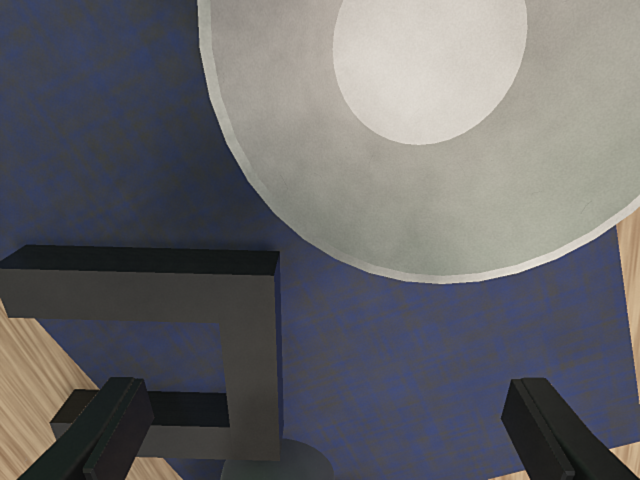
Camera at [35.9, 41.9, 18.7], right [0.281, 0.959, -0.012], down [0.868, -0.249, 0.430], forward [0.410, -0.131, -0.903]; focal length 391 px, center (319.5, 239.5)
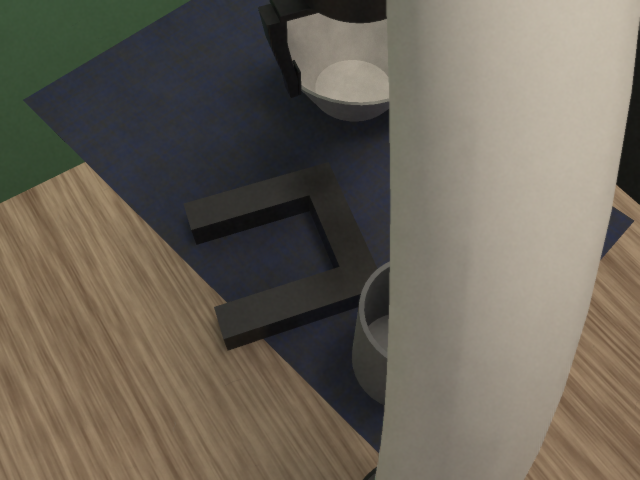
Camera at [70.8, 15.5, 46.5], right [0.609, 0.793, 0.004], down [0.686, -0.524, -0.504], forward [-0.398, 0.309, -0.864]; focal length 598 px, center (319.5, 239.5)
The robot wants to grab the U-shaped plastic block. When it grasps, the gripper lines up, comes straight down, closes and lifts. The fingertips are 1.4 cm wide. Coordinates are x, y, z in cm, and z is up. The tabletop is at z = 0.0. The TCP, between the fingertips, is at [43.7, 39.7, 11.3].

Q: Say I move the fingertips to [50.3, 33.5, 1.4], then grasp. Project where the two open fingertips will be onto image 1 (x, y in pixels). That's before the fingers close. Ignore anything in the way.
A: [175, 363] and [333, 363]

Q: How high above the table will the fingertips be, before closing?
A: 1.4 cm

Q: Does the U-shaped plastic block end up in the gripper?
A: Yes.

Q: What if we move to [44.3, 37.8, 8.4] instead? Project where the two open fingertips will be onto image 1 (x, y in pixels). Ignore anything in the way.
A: [144, 353] and [413, 354]

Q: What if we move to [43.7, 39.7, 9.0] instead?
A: [179, 339] and [474, 339]

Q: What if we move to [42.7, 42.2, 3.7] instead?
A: [266, 226] and [487, 225]

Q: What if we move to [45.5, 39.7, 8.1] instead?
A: [210, 360] and [471, 361]
